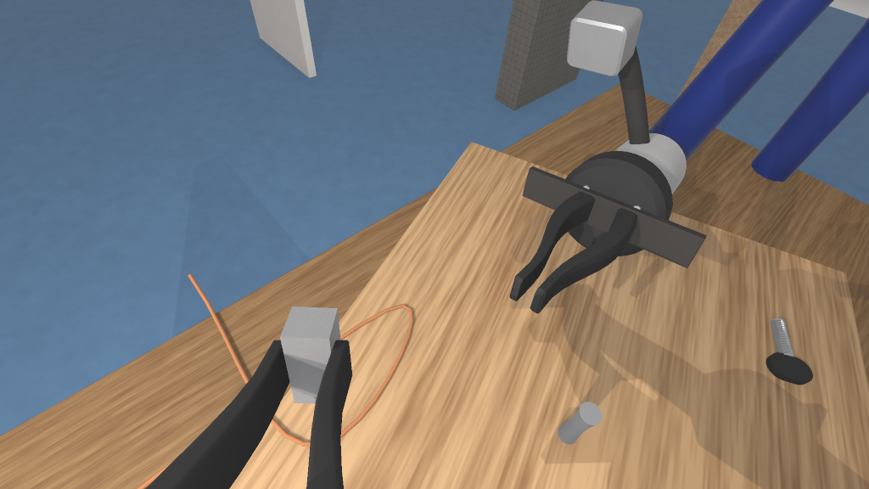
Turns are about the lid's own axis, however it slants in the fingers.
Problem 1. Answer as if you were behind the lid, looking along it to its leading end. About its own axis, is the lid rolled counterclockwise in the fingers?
No

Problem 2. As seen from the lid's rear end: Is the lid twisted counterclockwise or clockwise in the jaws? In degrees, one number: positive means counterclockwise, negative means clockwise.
-3.6

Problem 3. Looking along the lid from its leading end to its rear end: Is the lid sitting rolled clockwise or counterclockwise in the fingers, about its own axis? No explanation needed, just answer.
Counterclockwise
